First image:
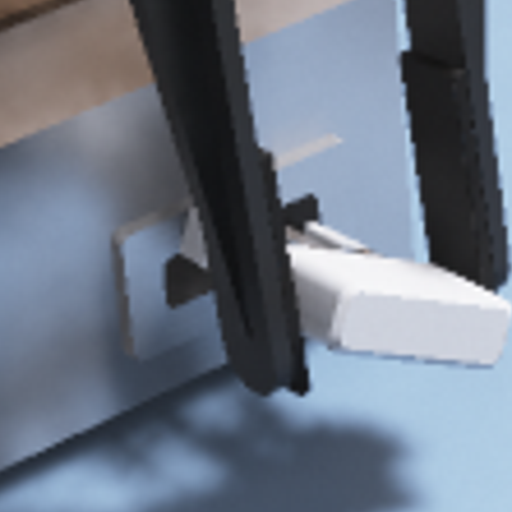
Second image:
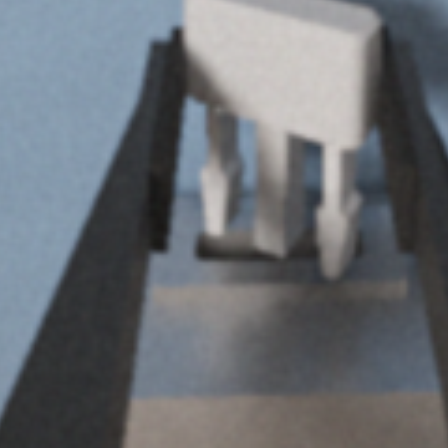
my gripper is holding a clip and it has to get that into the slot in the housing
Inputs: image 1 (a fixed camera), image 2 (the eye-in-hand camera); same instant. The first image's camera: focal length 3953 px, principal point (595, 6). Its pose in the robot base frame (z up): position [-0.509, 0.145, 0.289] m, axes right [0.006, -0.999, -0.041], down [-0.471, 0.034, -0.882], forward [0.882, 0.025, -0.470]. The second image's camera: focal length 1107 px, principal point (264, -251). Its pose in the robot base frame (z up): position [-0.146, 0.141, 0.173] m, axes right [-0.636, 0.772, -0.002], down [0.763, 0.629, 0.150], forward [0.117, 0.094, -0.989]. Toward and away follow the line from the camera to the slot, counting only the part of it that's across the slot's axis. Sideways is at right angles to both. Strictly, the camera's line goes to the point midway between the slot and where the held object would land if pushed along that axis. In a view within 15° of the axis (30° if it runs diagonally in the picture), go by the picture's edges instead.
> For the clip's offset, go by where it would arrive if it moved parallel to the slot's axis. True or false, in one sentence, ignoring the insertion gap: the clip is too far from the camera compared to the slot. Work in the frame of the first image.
False, it is not too far from the camera.

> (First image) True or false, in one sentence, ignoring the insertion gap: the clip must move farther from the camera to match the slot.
True, it must move farther from the camera.

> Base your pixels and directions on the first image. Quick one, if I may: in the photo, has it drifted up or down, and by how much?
Up, 1.7 mm

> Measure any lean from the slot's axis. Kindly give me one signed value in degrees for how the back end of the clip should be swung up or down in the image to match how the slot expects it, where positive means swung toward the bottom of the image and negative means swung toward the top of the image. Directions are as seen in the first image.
+3°

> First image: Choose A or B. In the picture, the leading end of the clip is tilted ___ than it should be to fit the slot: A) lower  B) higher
A

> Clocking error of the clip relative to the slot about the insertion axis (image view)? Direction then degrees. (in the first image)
CW 28 deg

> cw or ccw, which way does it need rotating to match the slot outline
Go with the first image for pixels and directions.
ccw

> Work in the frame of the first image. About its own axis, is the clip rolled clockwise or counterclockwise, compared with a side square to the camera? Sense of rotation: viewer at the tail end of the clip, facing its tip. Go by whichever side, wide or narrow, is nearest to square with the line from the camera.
Counterclockwise

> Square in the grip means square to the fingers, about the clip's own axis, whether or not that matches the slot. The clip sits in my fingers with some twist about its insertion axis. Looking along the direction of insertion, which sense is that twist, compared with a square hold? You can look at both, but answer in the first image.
Clockwise

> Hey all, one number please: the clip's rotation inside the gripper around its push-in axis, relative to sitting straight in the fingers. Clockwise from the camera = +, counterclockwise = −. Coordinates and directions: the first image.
28°

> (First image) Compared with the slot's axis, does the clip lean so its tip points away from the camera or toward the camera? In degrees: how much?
Away, 6 degrees

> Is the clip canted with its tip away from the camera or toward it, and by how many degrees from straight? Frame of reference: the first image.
Tip away from the camera, 6°

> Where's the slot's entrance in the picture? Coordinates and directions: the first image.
(243, 250)

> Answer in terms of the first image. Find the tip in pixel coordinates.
(250, 239)

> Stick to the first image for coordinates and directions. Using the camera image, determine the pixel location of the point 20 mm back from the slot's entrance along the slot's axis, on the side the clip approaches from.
(336, 310)

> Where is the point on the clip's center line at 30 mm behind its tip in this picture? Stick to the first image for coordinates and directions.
(385, 307)

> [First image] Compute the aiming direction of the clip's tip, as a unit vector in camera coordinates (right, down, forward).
[-0.62, -0.24, 0.75]

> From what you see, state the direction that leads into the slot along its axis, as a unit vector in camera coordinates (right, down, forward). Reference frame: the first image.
[-0.65, -0.33, 0.68]

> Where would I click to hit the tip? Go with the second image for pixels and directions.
(279, 241)

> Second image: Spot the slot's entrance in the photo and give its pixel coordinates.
(279, 244)

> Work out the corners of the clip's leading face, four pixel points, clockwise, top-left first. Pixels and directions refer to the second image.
(227, 206), (354, 252), (336, 279), (206, 231)

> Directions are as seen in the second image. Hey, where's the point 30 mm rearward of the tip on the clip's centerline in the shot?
(280, 57)

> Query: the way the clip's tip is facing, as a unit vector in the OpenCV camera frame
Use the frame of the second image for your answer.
[0.00, 0.96, 0.27]

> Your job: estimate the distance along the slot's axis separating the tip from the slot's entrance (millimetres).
2.1 mm

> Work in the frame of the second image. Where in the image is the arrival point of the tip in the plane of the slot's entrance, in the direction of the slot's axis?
(280, 255)

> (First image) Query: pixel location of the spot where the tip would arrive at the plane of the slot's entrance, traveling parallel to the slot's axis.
(240, 233)
